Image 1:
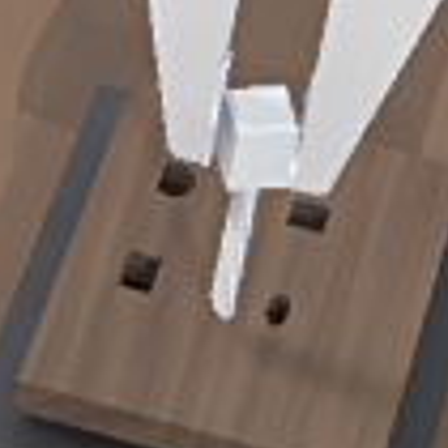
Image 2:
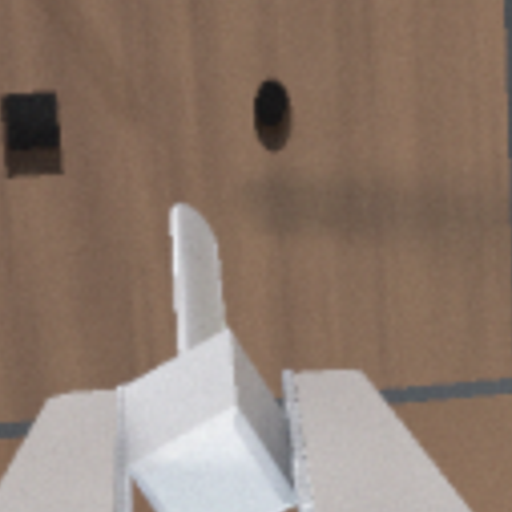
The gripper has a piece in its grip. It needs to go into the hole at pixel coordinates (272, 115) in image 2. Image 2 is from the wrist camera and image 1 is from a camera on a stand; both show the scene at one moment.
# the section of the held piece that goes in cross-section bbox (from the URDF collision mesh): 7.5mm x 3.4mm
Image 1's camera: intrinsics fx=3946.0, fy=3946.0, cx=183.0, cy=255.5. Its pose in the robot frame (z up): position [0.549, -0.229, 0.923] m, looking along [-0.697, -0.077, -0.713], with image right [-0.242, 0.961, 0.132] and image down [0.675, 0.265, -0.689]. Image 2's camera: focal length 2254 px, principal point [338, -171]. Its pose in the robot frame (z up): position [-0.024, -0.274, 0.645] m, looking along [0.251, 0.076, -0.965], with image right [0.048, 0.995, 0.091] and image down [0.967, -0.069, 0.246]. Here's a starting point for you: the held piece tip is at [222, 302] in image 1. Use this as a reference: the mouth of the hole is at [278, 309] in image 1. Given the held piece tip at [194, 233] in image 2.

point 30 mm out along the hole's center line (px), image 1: [304, 191]
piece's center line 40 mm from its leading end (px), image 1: [255, 142]
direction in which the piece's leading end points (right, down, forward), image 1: [-0.13, 0.68, 0.73]
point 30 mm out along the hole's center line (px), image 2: [293, 235]
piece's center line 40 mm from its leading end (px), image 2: [209, 437]
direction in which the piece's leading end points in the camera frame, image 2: [-0.09, -0.26, 0.96]
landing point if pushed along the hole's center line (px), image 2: [192, 203]
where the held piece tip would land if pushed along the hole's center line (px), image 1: [216, 332]
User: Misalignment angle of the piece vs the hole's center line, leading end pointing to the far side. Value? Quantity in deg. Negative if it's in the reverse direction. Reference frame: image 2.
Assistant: -1.1
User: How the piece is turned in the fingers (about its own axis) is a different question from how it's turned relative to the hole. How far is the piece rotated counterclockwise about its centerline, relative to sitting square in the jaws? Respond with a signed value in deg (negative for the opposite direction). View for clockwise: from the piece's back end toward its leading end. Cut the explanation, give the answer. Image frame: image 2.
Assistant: 26.7
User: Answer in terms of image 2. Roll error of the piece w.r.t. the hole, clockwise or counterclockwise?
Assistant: counterclockwise
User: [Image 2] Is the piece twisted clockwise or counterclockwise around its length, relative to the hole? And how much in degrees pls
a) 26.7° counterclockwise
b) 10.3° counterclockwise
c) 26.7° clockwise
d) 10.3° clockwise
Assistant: a
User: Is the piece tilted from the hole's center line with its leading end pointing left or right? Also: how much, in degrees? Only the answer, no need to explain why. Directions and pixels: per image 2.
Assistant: left, 0.1°
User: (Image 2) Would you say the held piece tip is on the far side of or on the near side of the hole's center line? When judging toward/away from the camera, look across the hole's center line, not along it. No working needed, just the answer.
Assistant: far side
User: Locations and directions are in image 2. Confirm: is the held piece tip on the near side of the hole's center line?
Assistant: no
